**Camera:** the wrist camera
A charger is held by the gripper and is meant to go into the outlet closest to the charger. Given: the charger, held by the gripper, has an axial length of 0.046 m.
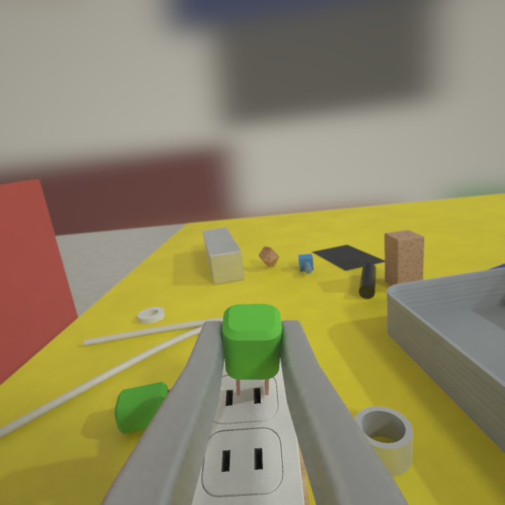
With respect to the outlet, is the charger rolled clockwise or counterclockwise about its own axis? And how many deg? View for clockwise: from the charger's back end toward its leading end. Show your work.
Across its leading end, its midline runs from (236, 389) to (268, 389)
Matched to the outlet, that would run from (236, 389) to (268, 389)
So it's rolled about 0°
Answer: 0 degrees

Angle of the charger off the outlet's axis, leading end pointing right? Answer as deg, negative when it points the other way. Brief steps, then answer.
Leading end at (252, 389)
30 mm back along its center line: (252, 345)
If it were straight, that would be at (244, 344)
The difference has a component of 7.5 px right
At about 2.47 px/mm, that's 7.5 / 2.47 = 3.0 mm
Its back end leans asin(3.0 / 30) = 6° that way, so its leading end points left
Answer: -6

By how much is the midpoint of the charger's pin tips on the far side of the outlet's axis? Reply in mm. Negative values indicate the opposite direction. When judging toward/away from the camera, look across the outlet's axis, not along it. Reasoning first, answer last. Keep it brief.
Leading end at (252, 389), outlet at (243, 396)
Gap along the axis ≈ 2.0 mm
Pushed straight in, it lands at (253, 392)
Its miss has a component of 2.1 px away from the camera
Scale that way ≈ 1.93 px/mm
Offset = 2.1 / 1.93 = 1.1 mm
Answer: 1.1

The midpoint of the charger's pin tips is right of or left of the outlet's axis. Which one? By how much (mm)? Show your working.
Leading end at (252, 389), outlet at (243, 396)
Gap along the axis ≈ 2.0 mm
Pushed straight in, it lands at (253, 392)
Its miss has a component of 10.5 px right
Scale that way ≈ 2.21 px/mm
Offset = 10.5 / 2.21 = 4.8 mm
Answer: Right, 4.8 mm

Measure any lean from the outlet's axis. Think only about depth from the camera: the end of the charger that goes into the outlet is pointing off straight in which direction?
Away from the camera

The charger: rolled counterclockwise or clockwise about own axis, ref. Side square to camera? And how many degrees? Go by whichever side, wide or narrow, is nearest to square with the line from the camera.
0 degrees

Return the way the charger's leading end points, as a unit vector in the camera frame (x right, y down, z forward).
[0.01, 0.82, 0.58]

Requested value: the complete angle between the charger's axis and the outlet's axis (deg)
6 degrees
